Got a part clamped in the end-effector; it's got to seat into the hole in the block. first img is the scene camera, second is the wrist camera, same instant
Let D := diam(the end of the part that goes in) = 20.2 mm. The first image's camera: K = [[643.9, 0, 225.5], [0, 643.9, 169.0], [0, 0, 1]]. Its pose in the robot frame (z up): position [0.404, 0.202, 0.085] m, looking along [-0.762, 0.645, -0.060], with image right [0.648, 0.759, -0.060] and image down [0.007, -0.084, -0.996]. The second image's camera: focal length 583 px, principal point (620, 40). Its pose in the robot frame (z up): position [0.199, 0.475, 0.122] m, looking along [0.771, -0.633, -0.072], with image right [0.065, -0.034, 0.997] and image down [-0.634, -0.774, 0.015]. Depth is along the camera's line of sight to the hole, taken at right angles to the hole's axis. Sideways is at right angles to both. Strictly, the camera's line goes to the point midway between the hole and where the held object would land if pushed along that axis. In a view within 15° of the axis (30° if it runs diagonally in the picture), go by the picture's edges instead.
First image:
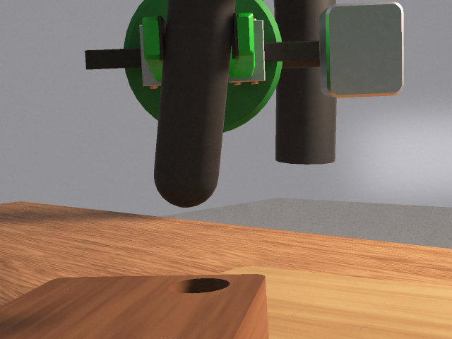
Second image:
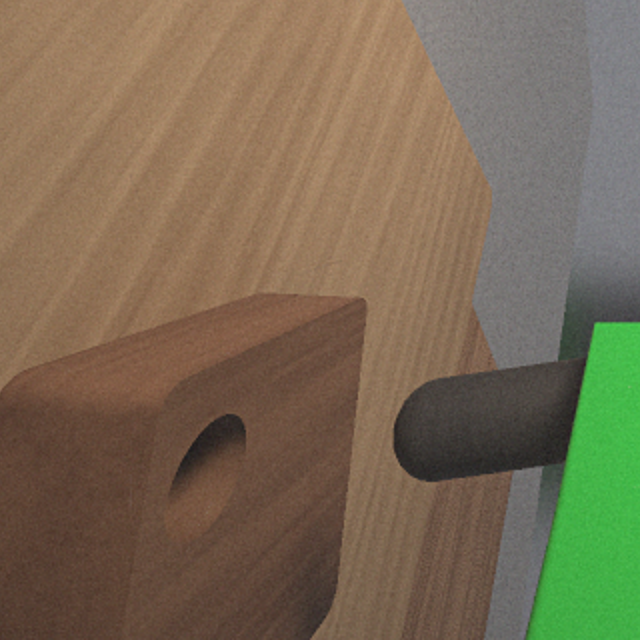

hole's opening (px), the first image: (199, 285)
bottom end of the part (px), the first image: (183, 206)
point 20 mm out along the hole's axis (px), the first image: (195, 228)
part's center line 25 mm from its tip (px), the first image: (190, 126)
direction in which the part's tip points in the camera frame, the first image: [-0.10, 0.99, 0.13]
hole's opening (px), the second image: (209, 475)
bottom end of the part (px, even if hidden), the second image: (396, 433)
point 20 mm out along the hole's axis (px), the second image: (304, 482)
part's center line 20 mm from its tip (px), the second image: (482, 421)
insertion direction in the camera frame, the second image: [-1.00, -0.02, 0.07]
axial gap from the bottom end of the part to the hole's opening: 30.0 mm
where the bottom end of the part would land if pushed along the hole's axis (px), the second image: (273, 425)
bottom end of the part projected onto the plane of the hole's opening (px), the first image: (189, 300)
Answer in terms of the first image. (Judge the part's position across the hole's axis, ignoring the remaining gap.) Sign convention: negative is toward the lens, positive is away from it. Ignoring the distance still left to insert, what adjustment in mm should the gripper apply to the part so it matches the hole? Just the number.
19.4
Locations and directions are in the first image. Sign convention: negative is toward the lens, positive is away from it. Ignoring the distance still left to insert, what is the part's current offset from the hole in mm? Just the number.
-19.4
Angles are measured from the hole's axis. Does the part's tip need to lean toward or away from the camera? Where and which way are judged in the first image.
It needs to lean toward the camera.
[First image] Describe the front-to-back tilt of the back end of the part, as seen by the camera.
Leaning toward the camera
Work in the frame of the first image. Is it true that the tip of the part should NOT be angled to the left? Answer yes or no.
yes
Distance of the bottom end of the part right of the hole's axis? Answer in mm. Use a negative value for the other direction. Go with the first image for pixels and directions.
-3.6
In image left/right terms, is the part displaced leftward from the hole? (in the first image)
Yes
